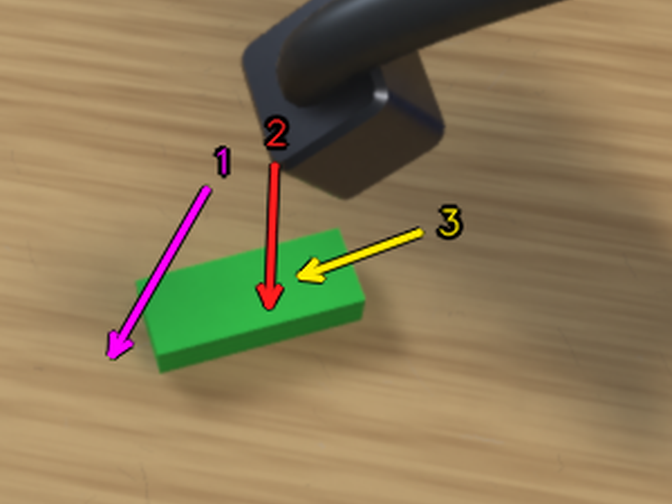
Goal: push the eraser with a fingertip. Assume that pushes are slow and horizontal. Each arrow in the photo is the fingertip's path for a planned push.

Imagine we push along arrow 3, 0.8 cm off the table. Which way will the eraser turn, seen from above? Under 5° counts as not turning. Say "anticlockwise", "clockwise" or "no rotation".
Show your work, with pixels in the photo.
The push goes from (419, 232) to (301, 276).
In the photo, it goes mostly left.
The center of mass is at (249, 300).
The push's line passes through the center of mass.
Pushing left, through the center of mass, slides it with almost no turn.
Answer: no rotation
